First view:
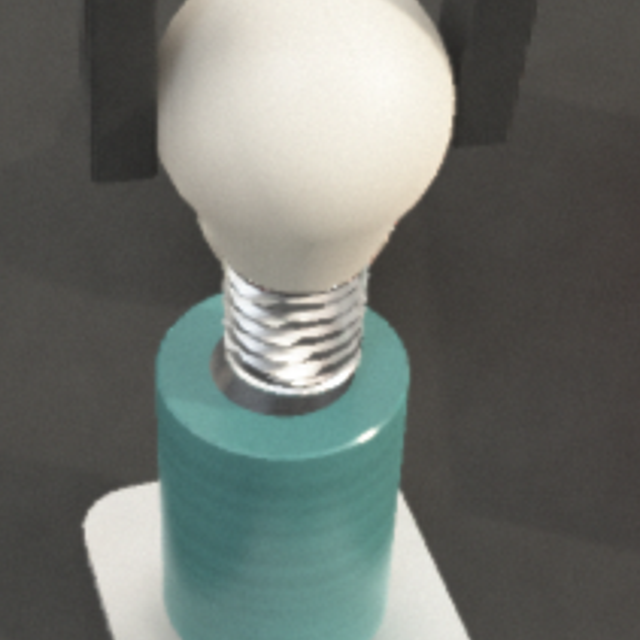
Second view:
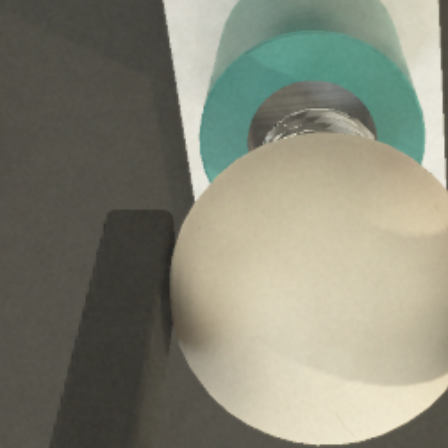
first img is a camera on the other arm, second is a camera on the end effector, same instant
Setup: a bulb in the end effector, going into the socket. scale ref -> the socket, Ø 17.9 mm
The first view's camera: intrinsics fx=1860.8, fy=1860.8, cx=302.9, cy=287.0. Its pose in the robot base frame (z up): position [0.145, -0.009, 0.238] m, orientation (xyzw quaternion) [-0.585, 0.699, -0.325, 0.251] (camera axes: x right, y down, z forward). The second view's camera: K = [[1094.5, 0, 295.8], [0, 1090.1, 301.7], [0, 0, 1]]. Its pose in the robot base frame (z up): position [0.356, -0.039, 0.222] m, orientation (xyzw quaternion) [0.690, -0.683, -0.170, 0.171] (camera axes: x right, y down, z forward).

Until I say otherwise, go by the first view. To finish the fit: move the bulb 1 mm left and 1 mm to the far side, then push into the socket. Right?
Yes. It's already straight, so go ahead.
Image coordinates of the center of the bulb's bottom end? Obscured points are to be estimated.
[292, 351]
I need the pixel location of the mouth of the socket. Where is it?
[282, 364]
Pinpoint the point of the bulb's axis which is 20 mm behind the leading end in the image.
[297, 223]
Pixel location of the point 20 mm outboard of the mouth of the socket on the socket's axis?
[286, 239]
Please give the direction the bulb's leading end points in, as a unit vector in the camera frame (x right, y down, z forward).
[-0.03, 0.75, 0.66]
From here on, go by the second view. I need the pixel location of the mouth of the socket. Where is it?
[312, 143]
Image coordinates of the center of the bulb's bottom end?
[318, 164]
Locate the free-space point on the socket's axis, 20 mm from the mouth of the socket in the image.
[314, 199]
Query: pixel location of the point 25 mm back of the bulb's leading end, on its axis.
[322, 241]
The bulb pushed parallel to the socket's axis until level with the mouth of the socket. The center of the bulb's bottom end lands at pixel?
[318, 155]
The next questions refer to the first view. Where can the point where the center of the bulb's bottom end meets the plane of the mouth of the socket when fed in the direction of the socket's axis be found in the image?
[291, 372]
